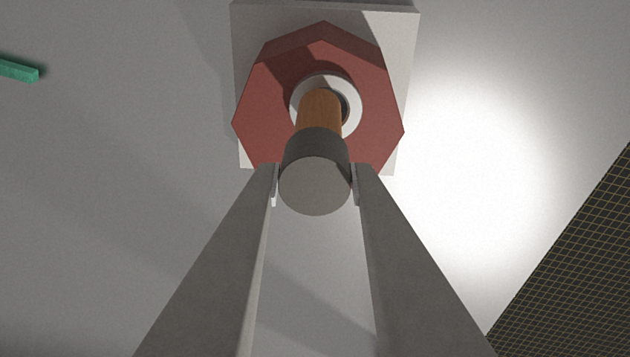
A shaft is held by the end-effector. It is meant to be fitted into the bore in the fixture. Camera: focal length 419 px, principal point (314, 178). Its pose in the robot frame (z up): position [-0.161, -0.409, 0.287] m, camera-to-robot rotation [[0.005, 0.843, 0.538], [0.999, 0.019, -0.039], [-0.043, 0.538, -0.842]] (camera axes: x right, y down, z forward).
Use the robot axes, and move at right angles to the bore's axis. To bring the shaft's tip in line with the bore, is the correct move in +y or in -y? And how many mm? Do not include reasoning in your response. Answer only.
+y, 3 mm
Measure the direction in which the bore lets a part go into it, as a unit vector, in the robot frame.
[0.00, 0.00, -1.00]
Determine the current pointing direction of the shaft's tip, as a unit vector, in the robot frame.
[0.00, -0.01, -1.00]
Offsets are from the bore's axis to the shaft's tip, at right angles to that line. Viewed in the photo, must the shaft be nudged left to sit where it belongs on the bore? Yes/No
No
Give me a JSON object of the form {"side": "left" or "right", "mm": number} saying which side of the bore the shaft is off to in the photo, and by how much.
{"side": "left", "mm": 3}
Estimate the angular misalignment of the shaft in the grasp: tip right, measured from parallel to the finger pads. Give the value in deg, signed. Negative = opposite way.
+2.1
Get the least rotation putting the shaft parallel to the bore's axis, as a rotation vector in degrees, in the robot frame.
[0, 0, 0]
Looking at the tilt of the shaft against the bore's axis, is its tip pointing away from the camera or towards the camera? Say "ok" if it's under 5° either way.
ok
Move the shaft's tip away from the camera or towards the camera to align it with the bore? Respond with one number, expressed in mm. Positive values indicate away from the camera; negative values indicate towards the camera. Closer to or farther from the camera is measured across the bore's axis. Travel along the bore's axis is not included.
+1
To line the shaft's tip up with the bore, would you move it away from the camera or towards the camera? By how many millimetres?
Away, 1 mm
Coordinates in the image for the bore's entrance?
(325, 110)
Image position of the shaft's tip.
(319, 108)
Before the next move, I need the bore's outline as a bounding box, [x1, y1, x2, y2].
[304, 89, 347, 130]
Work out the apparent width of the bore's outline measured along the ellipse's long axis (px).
44 px
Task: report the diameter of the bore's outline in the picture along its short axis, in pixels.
40 px
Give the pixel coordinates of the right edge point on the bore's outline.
(347, 111)
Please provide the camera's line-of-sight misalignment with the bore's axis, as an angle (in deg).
23.3°
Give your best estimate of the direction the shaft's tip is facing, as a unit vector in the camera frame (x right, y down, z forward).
[0.04, -0.54, 0.84]
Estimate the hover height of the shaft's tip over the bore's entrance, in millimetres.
0 mm
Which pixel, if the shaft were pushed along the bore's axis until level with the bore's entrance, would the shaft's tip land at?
(319, 108)
